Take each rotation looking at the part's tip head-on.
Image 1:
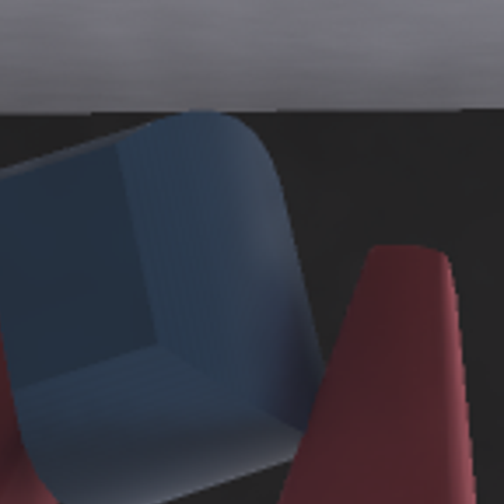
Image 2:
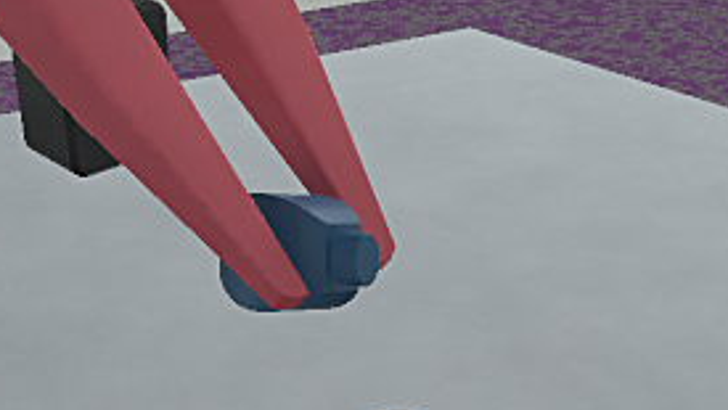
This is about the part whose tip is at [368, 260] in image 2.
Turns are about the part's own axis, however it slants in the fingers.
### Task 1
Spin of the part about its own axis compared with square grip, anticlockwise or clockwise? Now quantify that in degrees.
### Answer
Clockwise, 17°
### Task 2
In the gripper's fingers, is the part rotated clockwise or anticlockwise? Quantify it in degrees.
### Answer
Clockwise, 17°
